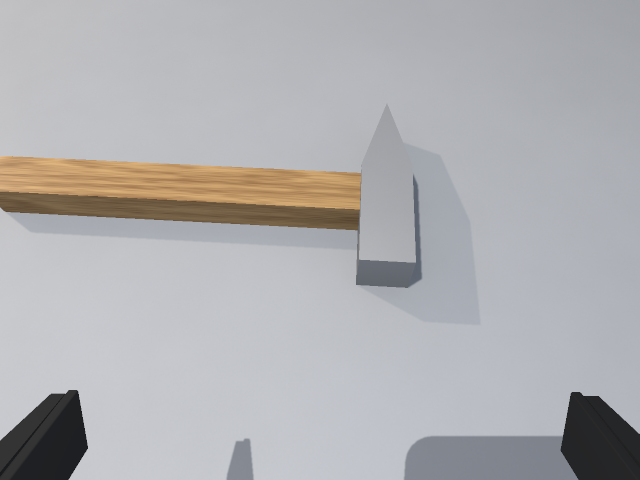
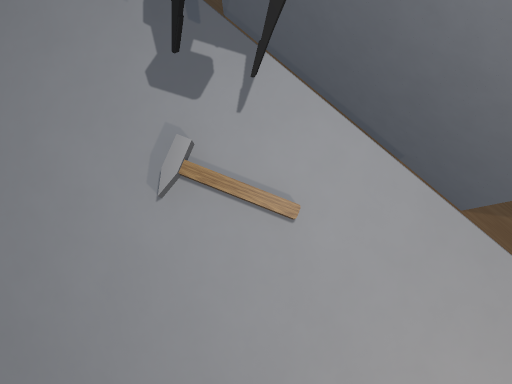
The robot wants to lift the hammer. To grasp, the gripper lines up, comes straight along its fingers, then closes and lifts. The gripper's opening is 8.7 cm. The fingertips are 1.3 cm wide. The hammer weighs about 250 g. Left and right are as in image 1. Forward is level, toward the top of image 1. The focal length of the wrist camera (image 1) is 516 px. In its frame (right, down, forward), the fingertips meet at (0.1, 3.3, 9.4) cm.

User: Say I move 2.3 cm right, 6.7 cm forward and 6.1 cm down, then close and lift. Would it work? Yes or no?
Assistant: No

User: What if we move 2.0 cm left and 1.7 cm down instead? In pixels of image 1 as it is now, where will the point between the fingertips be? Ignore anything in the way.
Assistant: (227, 438)

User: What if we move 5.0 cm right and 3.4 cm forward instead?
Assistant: (555, 256)

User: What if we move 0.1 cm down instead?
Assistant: (323, 420)

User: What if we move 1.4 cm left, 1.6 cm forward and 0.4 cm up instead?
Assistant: (248, 330)

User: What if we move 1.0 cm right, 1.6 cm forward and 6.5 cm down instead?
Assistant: (356, 412)
